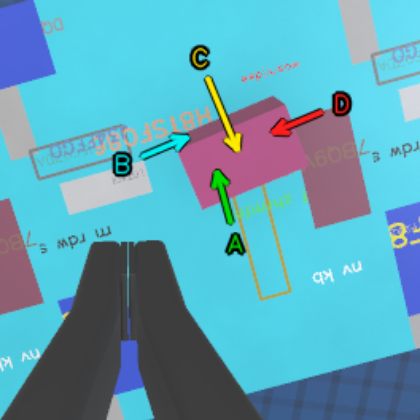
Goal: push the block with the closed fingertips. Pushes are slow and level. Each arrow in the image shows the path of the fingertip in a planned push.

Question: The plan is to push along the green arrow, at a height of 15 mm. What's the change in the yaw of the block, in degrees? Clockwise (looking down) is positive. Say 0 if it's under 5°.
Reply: 26
